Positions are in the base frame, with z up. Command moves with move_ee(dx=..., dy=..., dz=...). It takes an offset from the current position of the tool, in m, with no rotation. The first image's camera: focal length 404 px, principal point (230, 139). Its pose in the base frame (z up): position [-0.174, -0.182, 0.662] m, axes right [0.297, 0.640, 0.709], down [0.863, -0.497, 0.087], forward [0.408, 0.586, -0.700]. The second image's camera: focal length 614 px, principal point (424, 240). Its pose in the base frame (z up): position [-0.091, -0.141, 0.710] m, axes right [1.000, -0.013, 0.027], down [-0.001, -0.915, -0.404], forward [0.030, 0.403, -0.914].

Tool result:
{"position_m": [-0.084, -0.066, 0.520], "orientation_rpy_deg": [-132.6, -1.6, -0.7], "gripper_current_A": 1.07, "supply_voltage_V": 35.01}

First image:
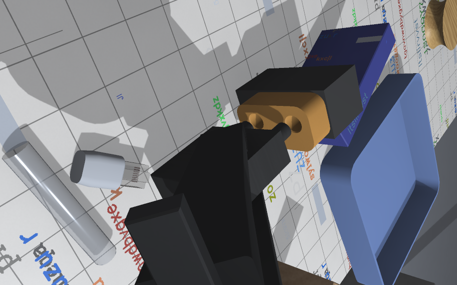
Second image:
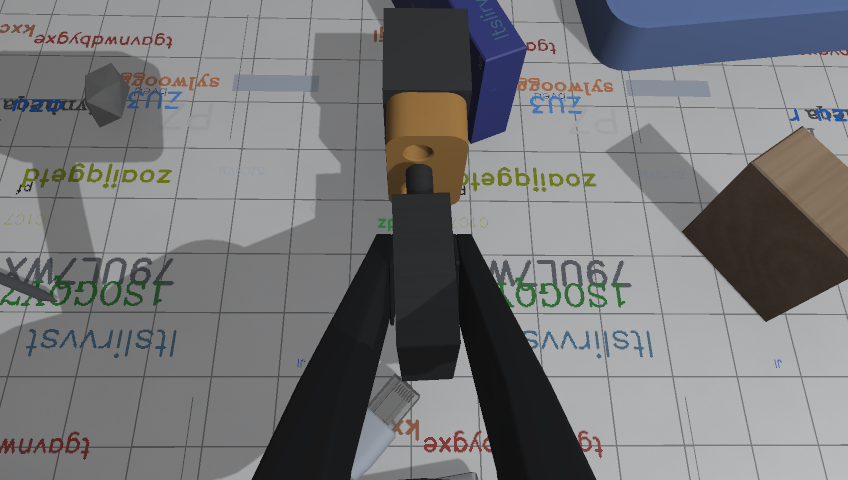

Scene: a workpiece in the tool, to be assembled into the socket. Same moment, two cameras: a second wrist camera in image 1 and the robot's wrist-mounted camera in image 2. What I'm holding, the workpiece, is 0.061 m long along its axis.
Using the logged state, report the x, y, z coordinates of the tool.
[-0.084, -0.066, 0.520]
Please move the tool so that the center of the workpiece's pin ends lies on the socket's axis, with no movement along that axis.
move_ee(dx=-0.001, dy=0.000, dz=0.002)
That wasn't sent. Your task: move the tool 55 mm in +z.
move_ee(dx=0.000, dy=0.000, dz=0.055)
